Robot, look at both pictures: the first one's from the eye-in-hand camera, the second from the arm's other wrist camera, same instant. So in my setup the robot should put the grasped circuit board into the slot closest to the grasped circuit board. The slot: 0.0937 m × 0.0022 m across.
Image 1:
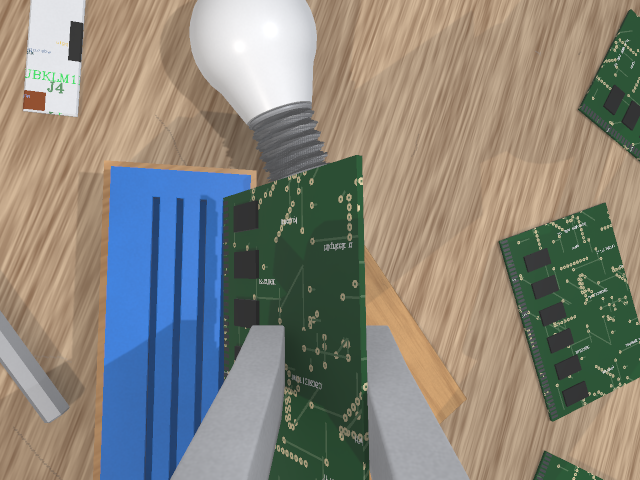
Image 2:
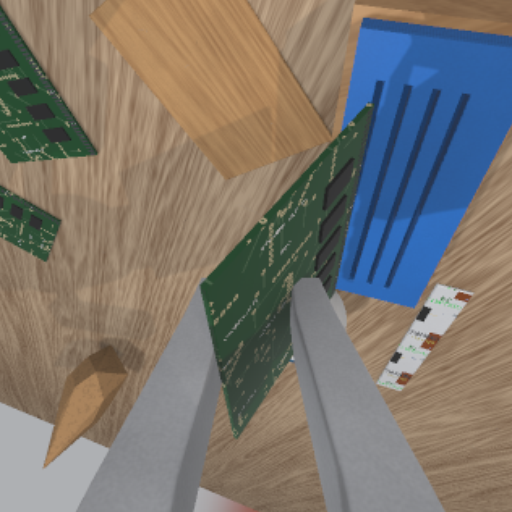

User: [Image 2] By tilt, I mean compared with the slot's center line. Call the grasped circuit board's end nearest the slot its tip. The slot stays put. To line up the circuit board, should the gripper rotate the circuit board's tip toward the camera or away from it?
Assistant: Rotate the tip 2° away from the camera.

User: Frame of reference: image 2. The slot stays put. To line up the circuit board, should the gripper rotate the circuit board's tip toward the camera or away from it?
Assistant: Rotate the tip 2° away from the camera.

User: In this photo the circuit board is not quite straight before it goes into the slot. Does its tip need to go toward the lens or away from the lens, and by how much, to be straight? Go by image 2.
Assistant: Away from the lens, 2°

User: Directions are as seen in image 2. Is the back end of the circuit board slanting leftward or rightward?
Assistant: It slants leftward.

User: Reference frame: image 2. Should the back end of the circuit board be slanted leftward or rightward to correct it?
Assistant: It should be slanted rightward.
